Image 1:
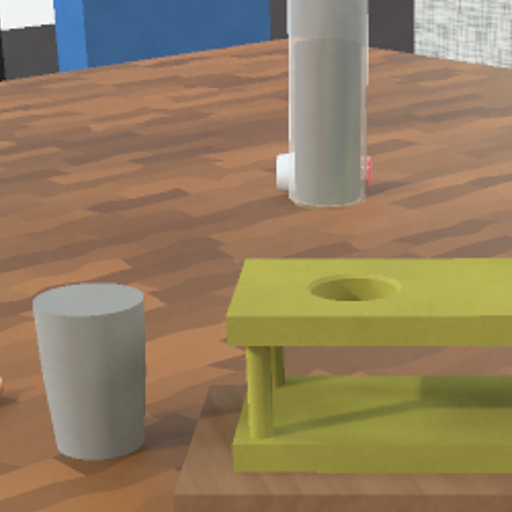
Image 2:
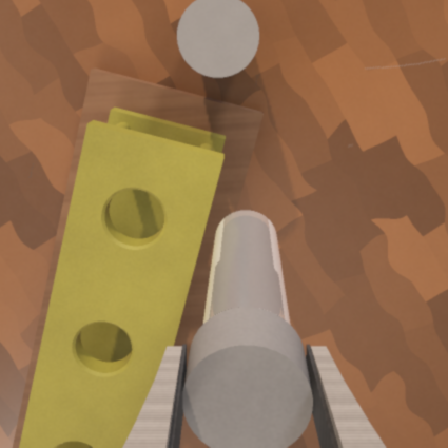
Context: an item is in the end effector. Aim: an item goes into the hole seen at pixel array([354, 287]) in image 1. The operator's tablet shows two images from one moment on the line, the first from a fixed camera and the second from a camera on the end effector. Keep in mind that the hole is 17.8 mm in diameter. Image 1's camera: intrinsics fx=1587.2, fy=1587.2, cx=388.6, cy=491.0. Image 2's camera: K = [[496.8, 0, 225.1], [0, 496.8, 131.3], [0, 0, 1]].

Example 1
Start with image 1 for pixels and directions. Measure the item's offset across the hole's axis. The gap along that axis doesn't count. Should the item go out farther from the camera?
No

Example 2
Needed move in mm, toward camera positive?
32.3 mm

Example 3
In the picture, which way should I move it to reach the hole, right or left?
right

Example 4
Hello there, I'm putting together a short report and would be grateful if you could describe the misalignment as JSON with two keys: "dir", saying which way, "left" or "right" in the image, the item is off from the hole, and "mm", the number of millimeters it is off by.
{"dir": "left", "mm": 5.3}
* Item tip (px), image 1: (327, 201)
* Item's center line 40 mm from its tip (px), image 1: (327, 14)
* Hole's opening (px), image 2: (134, 218)
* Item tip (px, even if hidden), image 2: (246, 237)
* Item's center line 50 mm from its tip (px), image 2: (246, 355)
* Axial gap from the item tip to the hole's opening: 9.9 mm
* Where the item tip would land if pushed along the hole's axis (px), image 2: (245, 224)
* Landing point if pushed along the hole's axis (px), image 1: (328, 244)
